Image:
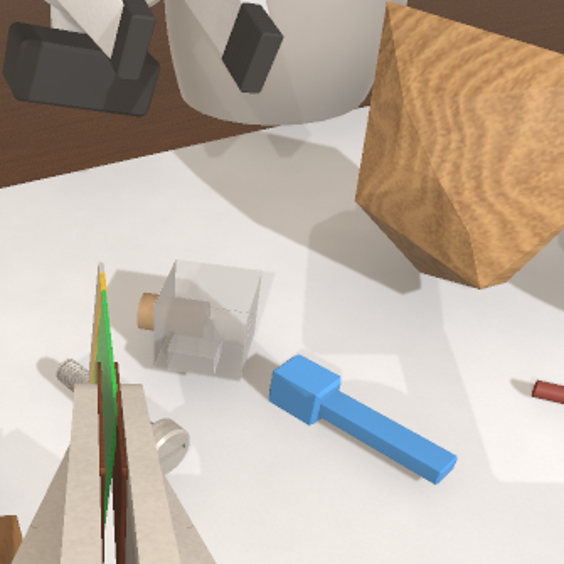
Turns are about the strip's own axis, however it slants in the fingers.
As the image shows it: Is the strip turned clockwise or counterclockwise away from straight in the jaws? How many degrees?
4.0° clockwise
